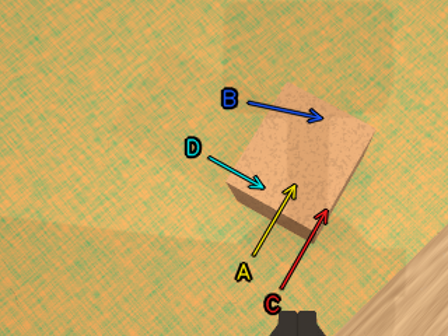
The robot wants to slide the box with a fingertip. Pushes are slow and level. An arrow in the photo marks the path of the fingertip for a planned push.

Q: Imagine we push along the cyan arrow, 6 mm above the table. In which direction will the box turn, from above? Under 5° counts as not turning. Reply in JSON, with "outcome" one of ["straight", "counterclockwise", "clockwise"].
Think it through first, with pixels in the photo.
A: The push goes from (209, 157) to (262, 187).
In the photo, it goes mostly right.
The center of mass is at (301, 168). Projected to the push's height, it's at (300, 176).
The push's line passes below the center of mass.
Pushing right, below the center of mass, turns it counterclockwise.
Answer: {"outcome": "counterclockwise"}
